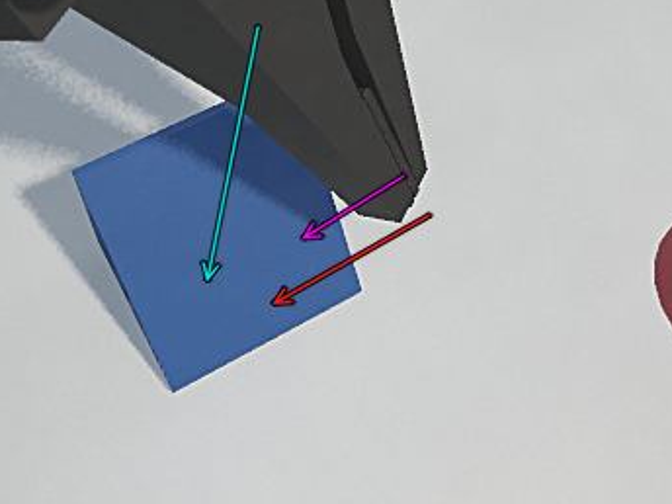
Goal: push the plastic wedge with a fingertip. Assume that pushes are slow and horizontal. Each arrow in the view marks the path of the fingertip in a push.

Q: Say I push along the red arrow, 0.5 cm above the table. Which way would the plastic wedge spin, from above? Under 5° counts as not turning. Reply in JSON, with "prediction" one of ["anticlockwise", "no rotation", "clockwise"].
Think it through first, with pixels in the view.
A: The push goes from (429, 215) to (274, 302).
In the view, it goes mostly left.
The center of mass is at (216, 225). Projected to the push's height, it's at (215, 240).
The push's line passes below the center of mass.
Pushing left, below the center of mass, turns it clockwise.
Answer: {"prediction": "clockwise"}
